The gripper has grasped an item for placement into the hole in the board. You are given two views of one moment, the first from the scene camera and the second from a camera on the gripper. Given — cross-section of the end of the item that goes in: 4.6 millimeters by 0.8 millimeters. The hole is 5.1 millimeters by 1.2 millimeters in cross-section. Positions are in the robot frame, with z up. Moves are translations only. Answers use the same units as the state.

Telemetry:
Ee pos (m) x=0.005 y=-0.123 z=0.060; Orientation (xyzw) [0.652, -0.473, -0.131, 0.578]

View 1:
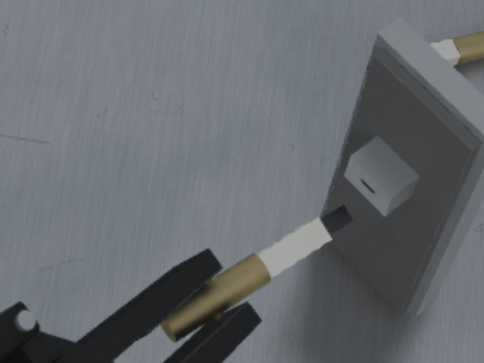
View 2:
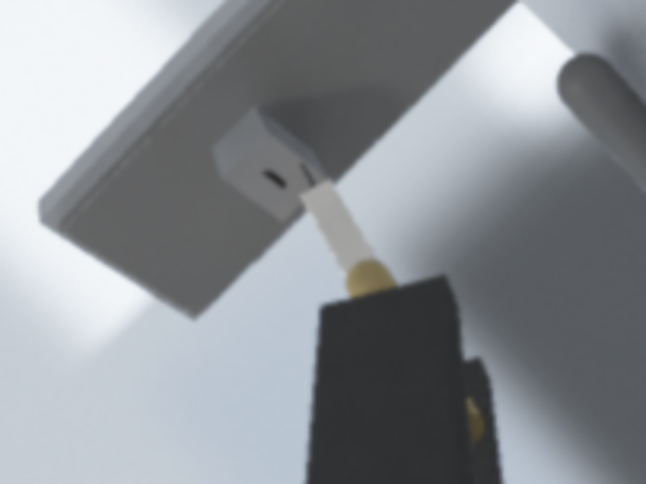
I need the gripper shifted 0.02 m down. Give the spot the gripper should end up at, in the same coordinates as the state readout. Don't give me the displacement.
x=0.005 y=-0.123 z=0.040
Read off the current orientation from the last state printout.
[0.652, -0.473, -0.131, 0.578]
